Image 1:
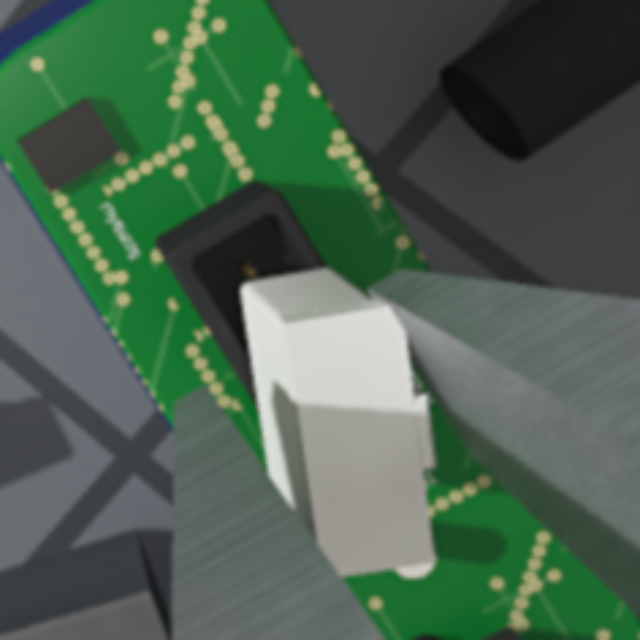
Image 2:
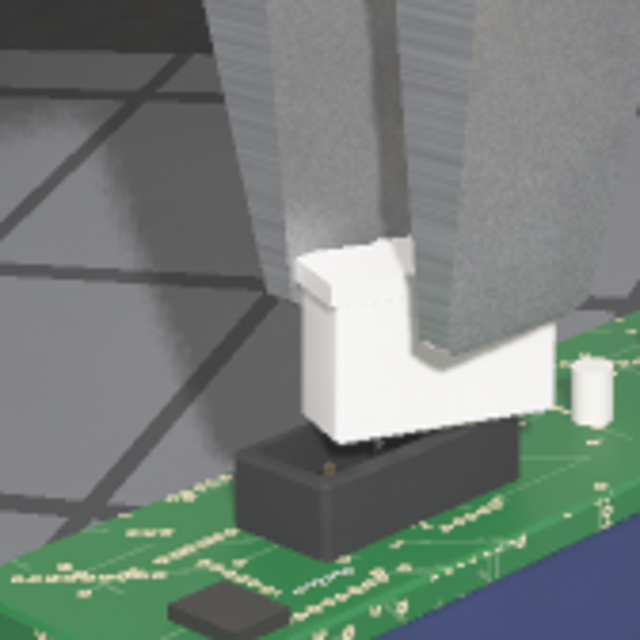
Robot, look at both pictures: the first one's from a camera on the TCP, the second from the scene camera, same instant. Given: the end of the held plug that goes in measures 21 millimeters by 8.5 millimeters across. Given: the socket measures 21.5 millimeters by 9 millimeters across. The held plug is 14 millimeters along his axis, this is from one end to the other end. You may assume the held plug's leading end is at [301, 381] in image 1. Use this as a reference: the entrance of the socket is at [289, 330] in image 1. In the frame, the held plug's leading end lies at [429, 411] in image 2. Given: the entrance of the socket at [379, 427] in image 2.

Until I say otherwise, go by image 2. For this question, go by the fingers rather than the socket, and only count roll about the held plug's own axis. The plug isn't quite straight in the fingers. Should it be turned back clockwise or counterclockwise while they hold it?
It should be turned back counterclockwise, 23 degrees.
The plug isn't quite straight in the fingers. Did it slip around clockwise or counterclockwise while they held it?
It slipped around clockwise, 23 degrees.
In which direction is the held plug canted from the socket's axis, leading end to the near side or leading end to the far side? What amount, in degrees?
Near side, 1°
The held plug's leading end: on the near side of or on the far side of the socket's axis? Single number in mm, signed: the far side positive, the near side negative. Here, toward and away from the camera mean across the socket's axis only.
2.2
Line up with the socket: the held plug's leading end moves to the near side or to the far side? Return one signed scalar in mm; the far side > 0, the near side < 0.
-2.2
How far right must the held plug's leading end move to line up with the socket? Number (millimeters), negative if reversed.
-4.4
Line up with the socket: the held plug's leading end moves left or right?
Left
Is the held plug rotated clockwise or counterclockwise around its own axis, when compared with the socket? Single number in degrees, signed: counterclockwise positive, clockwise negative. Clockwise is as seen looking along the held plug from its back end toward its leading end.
-21
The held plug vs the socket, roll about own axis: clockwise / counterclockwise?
Clockwise
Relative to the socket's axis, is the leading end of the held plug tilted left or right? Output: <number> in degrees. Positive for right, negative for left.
-1
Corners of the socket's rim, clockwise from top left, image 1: [187, 260], [273, 209], [391, 400], [304, 448]
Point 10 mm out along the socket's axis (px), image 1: [326, 364]
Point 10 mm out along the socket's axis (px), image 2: [377, 318]
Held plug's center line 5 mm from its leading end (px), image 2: [429, 357]
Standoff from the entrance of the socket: 0.5 mm
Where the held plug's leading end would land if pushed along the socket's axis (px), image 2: [429, 416]
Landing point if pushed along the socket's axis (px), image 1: [300, 379]
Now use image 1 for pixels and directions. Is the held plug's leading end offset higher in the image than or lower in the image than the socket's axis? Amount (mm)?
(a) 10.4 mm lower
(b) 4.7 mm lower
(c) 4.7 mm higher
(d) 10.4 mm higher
b
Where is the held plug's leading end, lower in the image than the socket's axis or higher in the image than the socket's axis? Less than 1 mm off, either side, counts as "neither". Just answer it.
Lower
